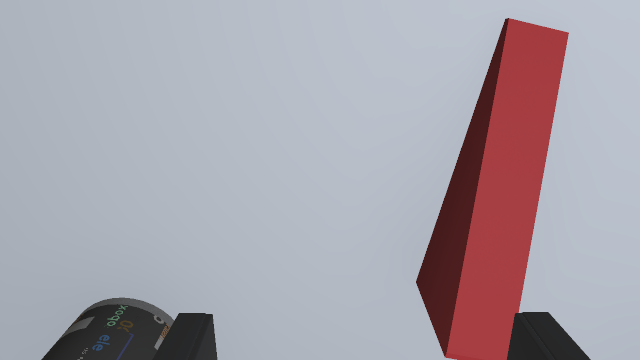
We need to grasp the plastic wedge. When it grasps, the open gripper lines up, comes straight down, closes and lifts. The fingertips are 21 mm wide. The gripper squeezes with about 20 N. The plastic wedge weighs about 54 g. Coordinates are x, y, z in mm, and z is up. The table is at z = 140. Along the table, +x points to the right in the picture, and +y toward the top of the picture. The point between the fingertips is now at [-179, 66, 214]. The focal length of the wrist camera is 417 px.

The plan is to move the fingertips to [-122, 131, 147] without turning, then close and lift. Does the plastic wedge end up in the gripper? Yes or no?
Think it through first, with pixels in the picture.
Open fingertips: [411, 59] and [618, 58]
Their height above the table: 7 mm
Way in: clear.
The fingers overlap it by 6 mm from their tips.
Width at the pads: 24 mm
Once gripped, the pads press on it about 15° from head-on.
Weight: about 54 g
Center of mass: [482, 222], 55 mm horizontally from the middle of where it's gripped
The pads can hold that.
Answer: Yes
